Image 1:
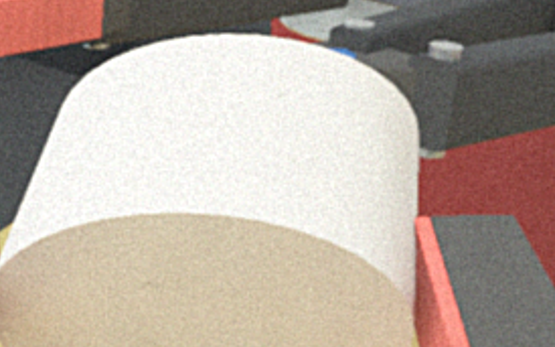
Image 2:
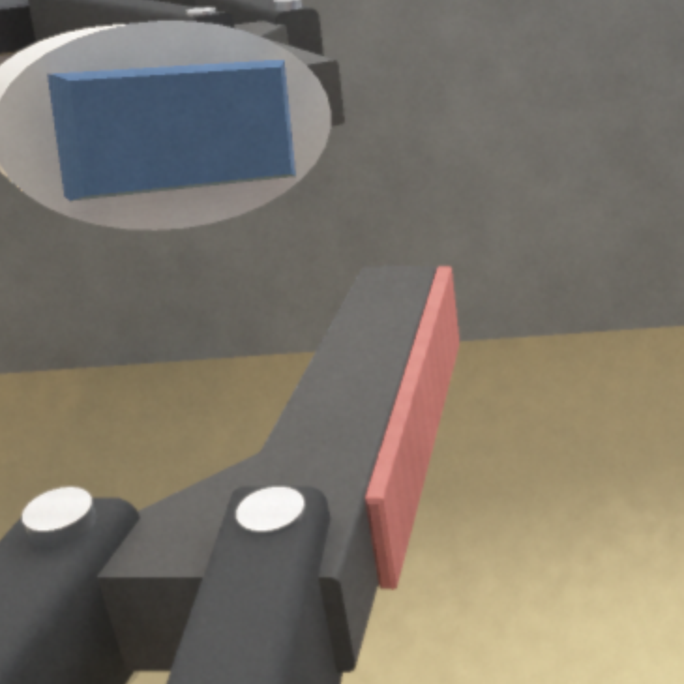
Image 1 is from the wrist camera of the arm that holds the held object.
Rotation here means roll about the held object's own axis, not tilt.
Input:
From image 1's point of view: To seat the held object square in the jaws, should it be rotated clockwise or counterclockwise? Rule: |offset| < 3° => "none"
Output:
Clockwise
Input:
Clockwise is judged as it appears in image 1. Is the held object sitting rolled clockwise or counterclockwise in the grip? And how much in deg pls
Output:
Counterclockwise, 5°
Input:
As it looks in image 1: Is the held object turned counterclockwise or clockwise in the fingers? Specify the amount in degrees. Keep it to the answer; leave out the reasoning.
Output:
Counterclockwise, 5°
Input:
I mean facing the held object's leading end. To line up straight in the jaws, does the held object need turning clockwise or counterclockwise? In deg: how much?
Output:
Counterclockwise, 5°
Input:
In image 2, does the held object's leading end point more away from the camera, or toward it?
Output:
Toward
